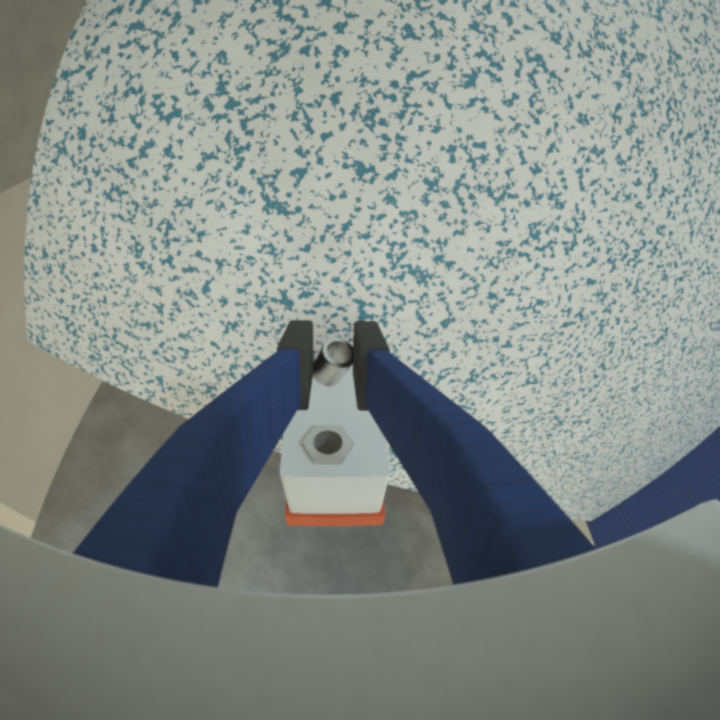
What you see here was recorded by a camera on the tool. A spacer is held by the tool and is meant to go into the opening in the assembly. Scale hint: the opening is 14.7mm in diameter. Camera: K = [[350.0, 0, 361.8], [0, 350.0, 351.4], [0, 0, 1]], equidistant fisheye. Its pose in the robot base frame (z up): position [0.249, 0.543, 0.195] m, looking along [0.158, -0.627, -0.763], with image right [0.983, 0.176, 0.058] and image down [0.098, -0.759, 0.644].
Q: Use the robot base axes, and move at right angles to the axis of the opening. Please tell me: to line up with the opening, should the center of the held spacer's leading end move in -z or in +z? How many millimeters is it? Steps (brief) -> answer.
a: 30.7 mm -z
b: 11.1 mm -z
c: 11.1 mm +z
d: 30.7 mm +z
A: Move right ≈ -0.1 mm, along [0.99, 0.12, -0.02]
Move away from the camera ≈ -11.1 mm, along [-0.02, 0.00, -1.00]
z: -0.1 × -0.02 + -11.1 × -1.0 = 11.1 mm
=> c

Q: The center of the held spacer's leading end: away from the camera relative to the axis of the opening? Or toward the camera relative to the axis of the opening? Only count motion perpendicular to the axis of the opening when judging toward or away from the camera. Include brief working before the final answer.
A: Leading end at (326, 371), opening at (327, 442)
Gap along the axis ≈ 37.4 mm
Pushed straight in, it lands at (327, 424)
Its miss has a component of 17.6 px away from the camera
Scale that way ≈ 1.58 px/mm
Offset = 17.6 / 1.58 = 11.1 mm
=> away

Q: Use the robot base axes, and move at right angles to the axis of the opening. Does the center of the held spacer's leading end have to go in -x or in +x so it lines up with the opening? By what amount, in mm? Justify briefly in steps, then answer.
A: Move right ≈ -0.1 mm, along [0.99, 0.12, -0.02]
Move away from the camera ≈ -11.1 mm, along [-0.02, 0.00, -1.00]
x: -0.1 × 0.99 + -11.1 × -0.02 = 0.1 mm
=> +x, 0.1 mm

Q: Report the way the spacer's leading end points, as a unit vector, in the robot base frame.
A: [-0.19, -0.94, -0.28]

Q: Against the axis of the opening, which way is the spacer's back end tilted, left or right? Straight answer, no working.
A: right

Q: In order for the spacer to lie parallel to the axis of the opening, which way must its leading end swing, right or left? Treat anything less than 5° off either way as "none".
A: right

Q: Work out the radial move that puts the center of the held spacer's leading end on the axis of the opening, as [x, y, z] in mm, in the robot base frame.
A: [0.2, 0.0, 11.1]

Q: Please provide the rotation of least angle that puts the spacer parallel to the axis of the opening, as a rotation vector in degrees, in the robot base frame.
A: [-16, -2, 18]

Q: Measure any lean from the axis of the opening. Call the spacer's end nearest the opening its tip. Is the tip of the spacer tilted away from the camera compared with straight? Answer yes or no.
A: yes

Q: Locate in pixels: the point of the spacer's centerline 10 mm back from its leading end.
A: (333, 360)

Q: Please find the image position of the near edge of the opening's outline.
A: (328, 454)

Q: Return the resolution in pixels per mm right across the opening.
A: 2.0

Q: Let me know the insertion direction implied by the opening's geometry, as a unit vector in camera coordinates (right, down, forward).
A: [-0.06, 0.76, 0.64]

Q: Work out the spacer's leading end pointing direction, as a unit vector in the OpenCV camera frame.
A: [-0.37, 0.52, 0.77]

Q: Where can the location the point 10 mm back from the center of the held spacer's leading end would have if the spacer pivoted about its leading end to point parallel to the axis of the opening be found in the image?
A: (326, 354)
